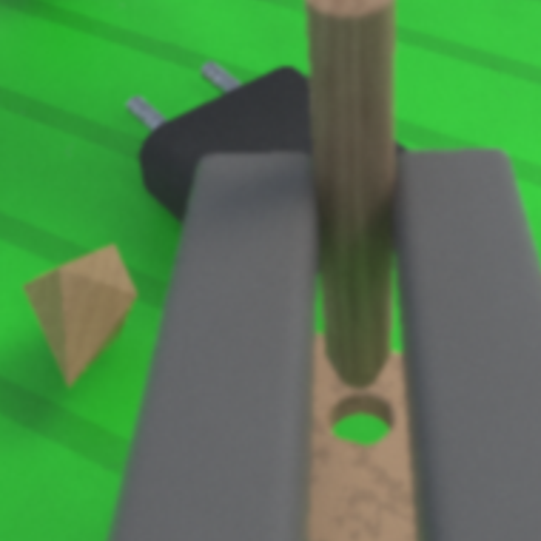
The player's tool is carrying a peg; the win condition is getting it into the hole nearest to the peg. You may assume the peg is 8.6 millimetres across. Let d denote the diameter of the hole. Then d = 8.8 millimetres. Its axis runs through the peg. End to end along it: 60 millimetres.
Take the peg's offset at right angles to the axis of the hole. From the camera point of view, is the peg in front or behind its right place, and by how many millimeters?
In front, 1.6 mm
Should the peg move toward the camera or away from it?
away
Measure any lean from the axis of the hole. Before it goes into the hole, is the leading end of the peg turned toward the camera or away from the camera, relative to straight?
away
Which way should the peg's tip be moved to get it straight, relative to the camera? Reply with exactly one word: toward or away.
toward
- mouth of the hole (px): [360, 417]
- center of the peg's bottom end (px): [358, 372]
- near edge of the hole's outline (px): [361, 443]
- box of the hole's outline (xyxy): [328, 391, 392, 443]
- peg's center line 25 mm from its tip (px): [355, 241]
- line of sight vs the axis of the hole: 37.3°
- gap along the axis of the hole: 11.5 mm
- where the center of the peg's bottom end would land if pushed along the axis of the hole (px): [359, 426]
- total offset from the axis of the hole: 1.6 mm
